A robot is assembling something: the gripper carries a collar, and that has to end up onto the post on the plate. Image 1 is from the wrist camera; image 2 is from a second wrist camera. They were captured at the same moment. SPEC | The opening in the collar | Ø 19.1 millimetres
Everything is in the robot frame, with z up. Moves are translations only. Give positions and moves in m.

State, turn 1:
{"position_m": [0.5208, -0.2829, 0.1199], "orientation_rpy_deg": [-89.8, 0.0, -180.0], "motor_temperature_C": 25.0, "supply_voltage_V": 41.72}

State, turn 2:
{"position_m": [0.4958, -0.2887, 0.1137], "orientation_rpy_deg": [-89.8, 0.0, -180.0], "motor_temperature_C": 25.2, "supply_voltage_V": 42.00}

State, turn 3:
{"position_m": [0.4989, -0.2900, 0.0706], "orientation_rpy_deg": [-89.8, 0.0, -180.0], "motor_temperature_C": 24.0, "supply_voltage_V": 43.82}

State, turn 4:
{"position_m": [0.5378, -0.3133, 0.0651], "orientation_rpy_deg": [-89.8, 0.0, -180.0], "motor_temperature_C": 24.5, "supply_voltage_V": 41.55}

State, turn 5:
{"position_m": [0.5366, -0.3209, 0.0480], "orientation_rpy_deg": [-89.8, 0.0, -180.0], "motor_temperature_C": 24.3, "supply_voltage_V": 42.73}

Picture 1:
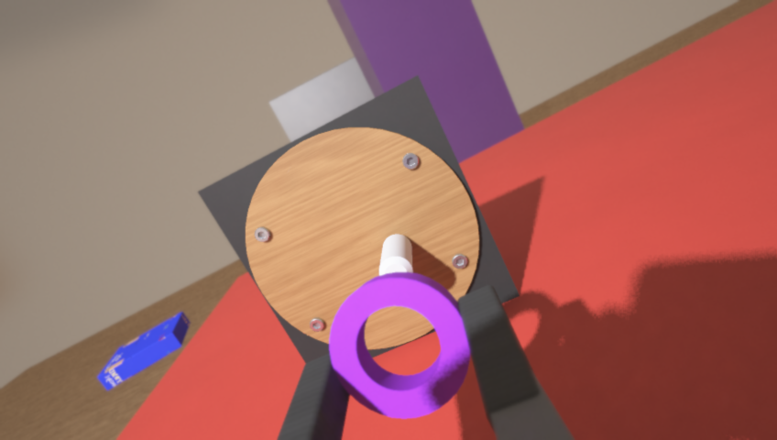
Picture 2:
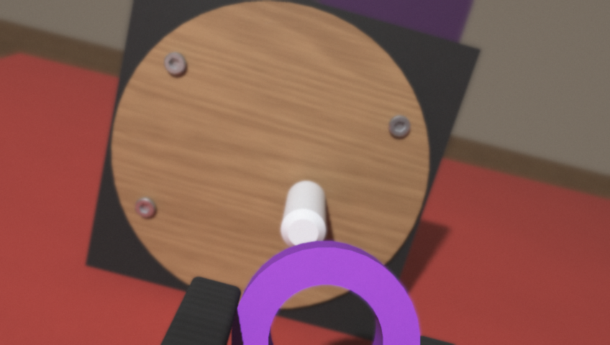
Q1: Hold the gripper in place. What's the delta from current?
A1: [0.0000, 0.0000, 0.0000]
